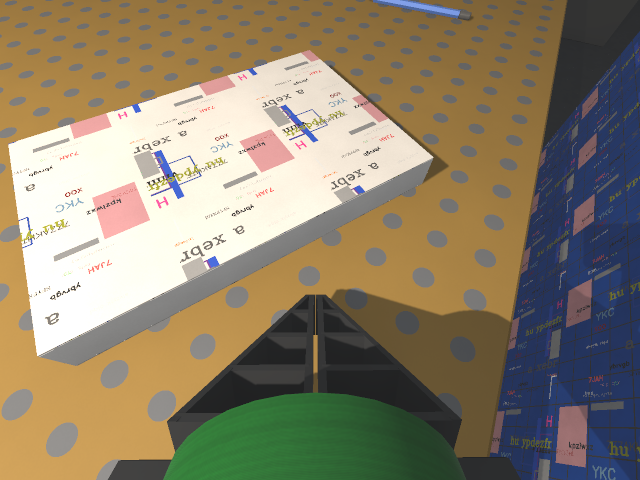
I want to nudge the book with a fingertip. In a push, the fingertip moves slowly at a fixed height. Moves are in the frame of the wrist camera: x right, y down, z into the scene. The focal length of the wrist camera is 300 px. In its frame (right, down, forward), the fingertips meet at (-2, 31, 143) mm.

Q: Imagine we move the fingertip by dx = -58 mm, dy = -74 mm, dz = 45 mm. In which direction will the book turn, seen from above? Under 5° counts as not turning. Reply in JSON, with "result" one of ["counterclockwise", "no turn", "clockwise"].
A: {"result": "no turn"}

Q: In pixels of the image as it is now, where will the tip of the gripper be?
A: (224, 170)

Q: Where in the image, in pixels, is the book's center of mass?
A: (225, 164)

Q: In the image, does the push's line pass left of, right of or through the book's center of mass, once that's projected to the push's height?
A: Through it

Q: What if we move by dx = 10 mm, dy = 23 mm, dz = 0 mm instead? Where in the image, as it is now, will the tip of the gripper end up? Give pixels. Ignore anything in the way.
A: (337, 352)

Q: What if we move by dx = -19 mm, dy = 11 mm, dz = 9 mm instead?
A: (277, 321)
